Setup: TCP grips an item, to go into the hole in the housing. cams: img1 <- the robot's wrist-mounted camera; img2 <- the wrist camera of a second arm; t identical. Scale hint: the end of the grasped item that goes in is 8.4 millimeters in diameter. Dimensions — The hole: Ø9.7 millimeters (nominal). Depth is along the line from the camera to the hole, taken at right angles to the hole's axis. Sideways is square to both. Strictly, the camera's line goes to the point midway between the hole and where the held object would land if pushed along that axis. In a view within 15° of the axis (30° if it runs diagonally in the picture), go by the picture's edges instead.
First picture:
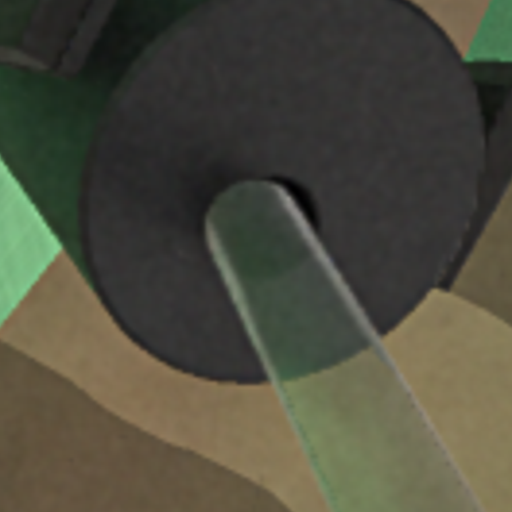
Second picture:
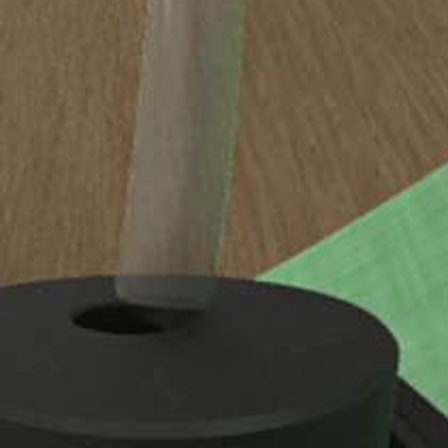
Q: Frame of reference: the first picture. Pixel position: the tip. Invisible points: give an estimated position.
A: (249, 220)
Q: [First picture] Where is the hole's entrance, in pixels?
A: (268, 229)
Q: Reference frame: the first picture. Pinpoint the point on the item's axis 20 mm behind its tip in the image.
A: (298, 311)
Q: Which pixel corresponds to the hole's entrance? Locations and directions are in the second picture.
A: (130, 316)
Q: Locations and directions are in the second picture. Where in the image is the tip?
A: (162, 301)
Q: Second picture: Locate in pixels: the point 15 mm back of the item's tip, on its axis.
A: (186, 120)
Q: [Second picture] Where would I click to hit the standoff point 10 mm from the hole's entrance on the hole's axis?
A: (134, 196)
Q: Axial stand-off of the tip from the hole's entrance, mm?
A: 1 mm
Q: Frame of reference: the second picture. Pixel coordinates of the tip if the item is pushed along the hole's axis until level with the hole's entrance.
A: (161, 313)
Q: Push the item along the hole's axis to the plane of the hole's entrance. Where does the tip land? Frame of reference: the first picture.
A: (245, 216)
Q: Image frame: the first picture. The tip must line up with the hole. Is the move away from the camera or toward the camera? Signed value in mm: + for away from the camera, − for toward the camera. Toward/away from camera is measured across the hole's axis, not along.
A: 3
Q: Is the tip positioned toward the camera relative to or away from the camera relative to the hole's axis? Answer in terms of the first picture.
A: Toward
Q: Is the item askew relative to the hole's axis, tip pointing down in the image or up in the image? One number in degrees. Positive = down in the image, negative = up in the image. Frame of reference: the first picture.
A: -6
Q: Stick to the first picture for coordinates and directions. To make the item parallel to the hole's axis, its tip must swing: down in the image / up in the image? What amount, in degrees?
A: 6° down
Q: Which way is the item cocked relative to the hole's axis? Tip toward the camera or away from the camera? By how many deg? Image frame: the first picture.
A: 7° away
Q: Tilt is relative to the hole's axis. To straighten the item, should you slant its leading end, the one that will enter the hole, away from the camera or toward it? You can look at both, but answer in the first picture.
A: toward
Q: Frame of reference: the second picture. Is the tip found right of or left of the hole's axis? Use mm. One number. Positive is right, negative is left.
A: 3
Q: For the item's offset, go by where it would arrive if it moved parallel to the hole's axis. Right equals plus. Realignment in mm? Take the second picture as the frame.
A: -3 mm
